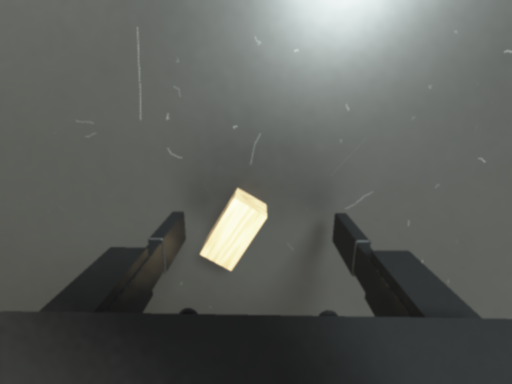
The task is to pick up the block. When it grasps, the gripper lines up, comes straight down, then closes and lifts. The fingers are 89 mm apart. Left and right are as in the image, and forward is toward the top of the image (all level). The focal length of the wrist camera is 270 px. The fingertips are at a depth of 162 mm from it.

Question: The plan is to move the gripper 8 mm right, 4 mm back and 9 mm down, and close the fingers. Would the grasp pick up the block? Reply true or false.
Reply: true
